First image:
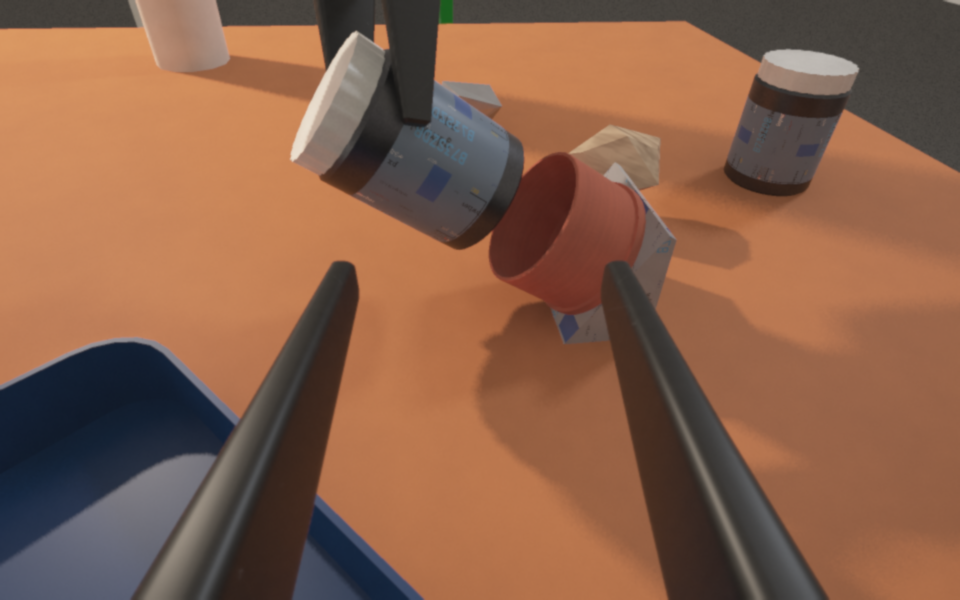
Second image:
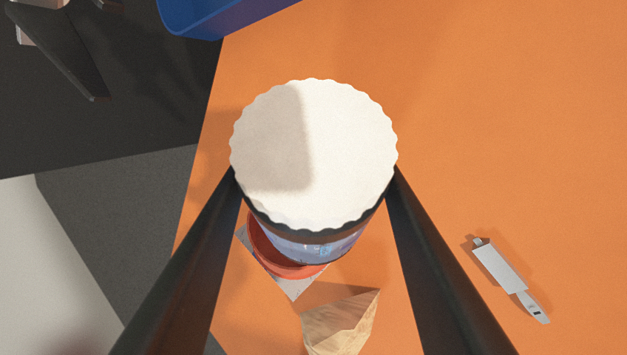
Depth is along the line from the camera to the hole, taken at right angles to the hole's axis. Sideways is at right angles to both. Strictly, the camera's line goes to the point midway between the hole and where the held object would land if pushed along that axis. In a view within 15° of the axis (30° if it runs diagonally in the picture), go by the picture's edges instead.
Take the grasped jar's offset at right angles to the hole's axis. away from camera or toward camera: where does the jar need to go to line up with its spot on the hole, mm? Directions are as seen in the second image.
away from camera, 3.0 mm

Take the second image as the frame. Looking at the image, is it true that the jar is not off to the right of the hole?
No

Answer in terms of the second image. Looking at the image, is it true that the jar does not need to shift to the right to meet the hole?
Yes

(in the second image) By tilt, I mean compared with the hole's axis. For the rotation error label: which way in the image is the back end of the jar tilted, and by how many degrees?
Left, 3°
